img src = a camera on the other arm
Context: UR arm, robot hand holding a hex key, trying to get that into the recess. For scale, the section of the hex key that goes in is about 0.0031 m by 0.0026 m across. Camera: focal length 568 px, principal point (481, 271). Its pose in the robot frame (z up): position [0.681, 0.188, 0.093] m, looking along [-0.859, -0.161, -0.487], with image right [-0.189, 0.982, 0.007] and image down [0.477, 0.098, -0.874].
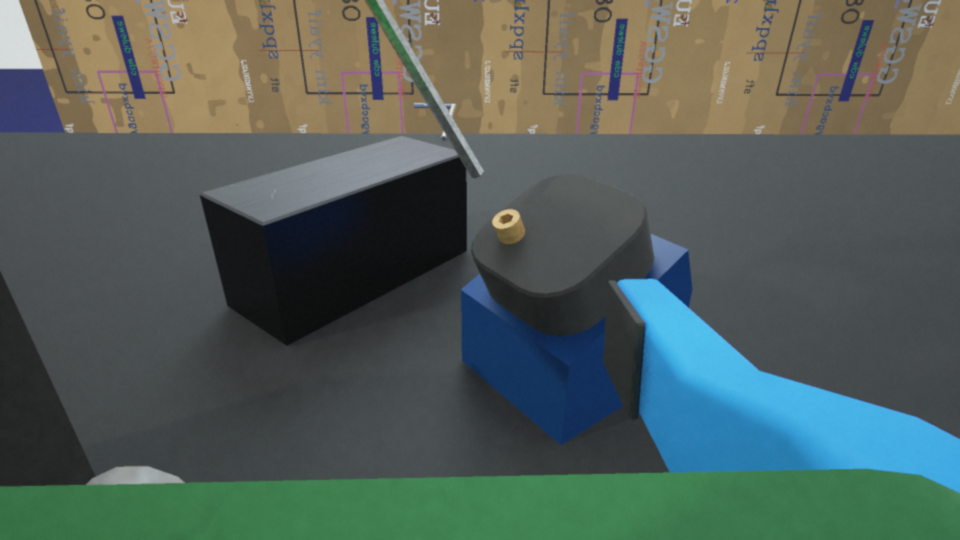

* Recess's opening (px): (505, 218)
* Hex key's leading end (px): (478, 175)
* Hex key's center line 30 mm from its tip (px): (400, 45)
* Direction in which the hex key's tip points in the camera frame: [0.49, 0.75, 0.45]
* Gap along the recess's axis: 8.2 mm
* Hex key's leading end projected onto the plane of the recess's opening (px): (489, 204)
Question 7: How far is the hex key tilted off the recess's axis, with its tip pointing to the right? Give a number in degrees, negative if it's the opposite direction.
9
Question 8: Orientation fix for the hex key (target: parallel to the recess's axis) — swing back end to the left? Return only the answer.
No
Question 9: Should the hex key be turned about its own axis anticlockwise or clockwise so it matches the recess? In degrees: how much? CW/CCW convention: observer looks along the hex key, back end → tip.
Anticlockwise, 9 deg
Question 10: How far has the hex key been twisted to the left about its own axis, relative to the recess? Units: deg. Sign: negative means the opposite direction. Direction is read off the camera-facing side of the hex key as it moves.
9
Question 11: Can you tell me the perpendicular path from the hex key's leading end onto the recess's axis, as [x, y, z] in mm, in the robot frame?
[6.0, 4.6, -0.6]
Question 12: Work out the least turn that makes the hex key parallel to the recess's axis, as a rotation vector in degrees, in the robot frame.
[-12, 9, 7]
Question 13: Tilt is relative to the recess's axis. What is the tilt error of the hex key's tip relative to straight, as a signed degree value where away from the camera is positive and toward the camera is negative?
-14°
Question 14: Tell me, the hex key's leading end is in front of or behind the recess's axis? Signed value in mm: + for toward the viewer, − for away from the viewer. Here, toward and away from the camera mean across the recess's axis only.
-7.2
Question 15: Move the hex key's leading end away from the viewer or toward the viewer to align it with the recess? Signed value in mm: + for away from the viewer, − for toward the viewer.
-7.2
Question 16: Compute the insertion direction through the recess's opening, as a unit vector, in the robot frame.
[-0.30, 0.27, -0.91]
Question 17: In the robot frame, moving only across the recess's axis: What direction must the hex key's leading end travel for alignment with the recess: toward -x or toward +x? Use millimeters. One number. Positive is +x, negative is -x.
6.0
